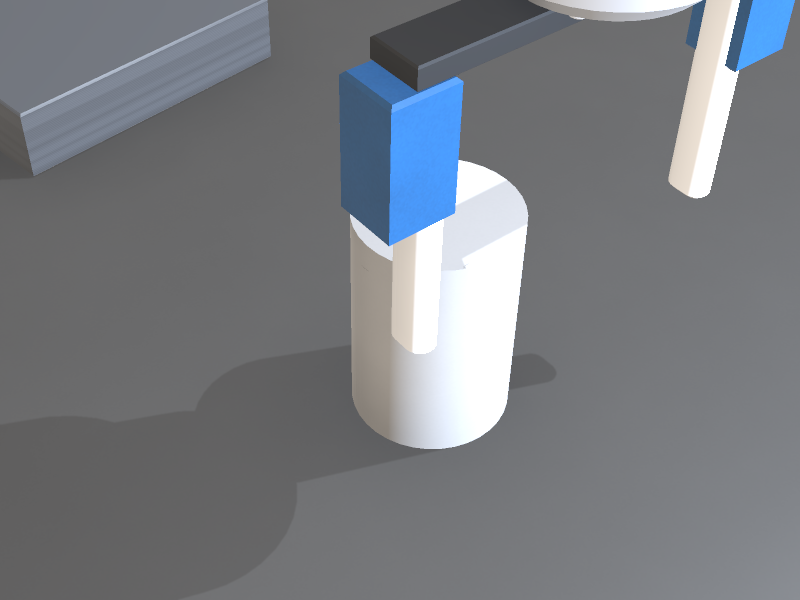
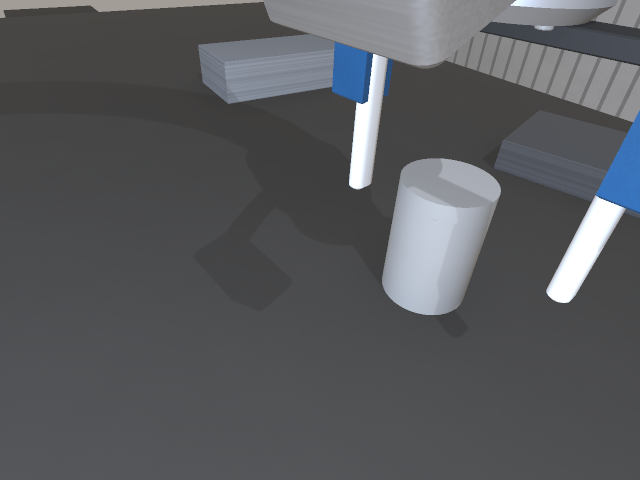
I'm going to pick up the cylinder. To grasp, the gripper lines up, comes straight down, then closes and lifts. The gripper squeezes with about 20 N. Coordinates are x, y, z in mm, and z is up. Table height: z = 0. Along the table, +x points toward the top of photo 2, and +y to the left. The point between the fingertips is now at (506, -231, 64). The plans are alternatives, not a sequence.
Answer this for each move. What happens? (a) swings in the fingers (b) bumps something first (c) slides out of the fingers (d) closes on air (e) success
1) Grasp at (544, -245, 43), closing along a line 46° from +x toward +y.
e
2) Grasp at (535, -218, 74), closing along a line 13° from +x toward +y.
d
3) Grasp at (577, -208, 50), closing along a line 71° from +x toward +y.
b
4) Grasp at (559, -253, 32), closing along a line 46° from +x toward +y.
c
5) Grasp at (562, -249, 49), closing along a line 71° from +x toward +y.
c
